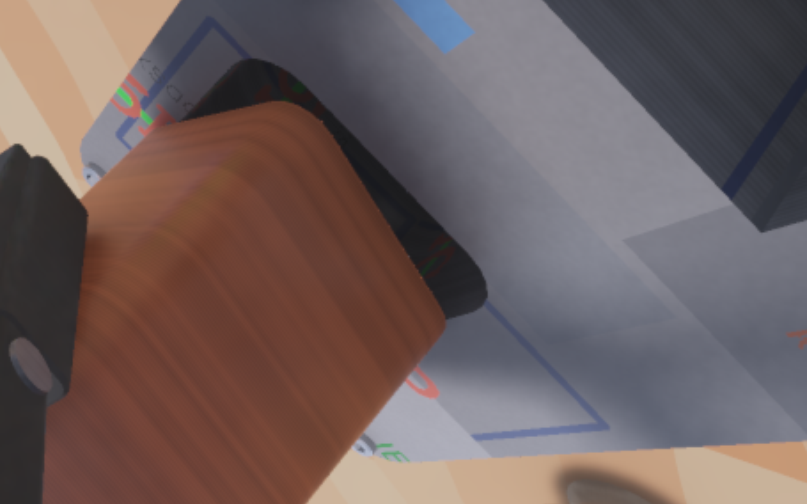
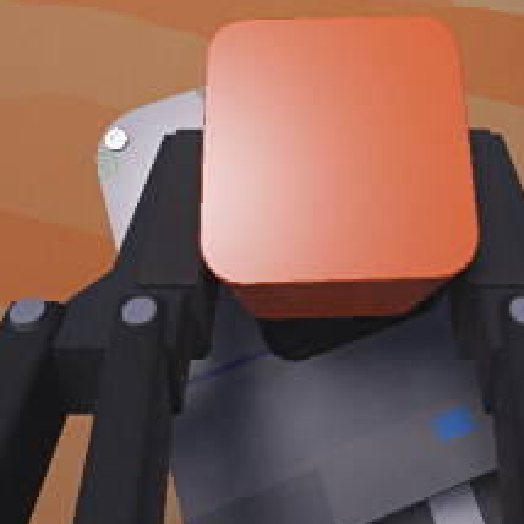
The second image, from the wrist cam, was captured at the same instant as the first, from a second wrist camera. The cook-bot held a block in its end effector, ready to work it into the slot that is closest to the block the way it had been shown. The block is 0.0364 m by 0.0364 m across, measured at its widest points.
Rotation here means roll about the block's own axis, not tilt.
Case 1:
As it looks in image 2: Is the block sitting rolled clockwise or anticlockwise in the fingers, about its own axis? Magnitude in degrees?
Anticlockwise, 2°

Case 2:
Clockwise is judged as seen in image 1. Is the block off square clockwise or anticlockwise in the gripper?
Anticlockwise
